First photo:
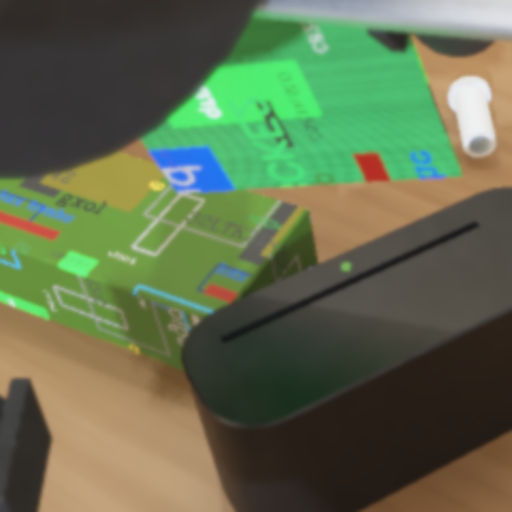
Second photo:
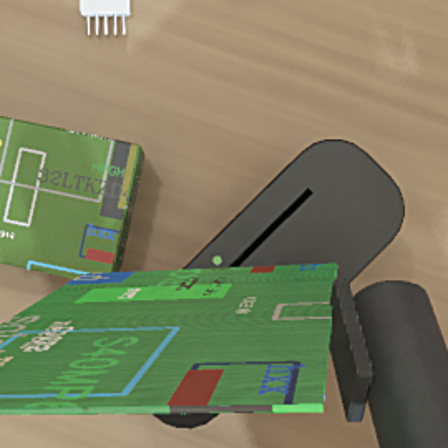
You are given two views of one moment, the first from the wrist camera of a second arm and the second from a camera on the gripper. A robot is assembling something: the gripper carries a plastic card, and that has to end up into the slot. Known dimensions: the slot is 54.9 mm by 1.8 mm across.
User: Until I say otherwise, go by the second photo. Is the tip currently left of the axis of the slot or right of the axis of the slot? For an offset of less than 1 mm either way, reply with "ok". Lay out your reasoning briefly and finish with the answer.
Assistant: Tip at (206, 270), slot at (228, 271)
Gap along the axis ≈ 22.7 mm
Pushed straight in, it lands at (204, 269)
Its miss has a component of 23.7 px left
Scale that way ≈ 4.26 px/mm
Offset = 23.7 / 4.26 = 5.6 mm
Answer: left
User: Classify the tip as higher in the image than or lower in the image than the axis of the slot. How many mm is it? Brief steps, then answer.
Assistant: Tip at (206, 270), slot at (228, 271)
Gap along the axis ≈ 22.7 mm
Pushed straight in, it lands at (204, 269)
Its miss has a component of 2.3 px up in the image
Scale that way ≈ 4.28 px/mm
Offset = 2.3 / 4.28 = 0.5 mm
Answer: higher, 0.5 mm
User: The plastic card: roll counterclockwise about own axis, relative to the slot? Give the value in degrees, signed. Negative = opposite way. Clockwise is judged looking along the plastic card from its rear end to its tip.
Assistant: -41
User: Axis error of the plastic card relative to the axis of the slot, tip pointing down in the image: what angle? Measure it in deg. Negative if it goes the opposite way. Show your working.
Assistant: Tip at (206, 270)
50 mm back along its center line: (152, 330)
If it were straight, that would be at (212, 274)
The difference has a component of 56.7 px down in the image
At about 6.62 px/mm, that's 56.7 / 6.62 = 8.6 mm
Its rear end leans asin(8.6 / 50) = 10° that way, so its tip points up in the image
Answer: -10
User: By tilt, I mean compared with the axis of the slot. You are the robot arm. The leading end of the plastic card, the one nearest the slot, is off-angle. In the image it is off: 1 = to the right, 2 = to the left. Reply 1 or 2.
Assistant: 1
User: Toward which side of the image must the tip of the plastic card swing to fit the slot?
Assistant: Left
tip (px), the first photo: (314, 184)
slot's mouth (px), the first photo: (355, 279)
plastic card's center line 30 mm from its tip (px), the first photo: (247, 61)
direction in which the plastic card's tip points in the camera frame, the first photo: [0.29, 0.61, 0.74]
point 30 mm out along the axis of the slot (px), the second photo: (234, 273)
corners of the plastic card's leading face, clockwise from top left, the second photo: (88, 273), (330, 263), (330, 267), (89, 277)
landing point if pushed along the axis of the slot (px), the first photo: (328, 273)
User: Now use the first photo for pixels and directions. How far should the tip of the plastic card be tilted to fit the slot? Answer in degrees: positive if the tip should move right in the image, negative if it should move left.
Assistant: -14°
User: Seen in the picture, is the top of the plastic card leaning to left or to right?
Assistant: left
